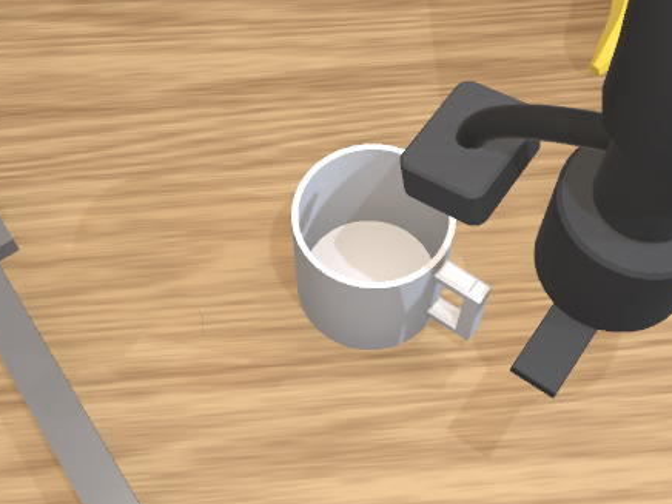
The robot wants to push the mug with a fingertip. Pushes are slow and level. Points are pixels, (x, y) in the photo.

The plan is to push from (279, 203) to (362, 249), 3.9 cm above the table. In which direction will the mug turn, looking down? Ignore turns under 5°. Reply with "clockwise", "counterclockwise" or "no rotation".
no rotation
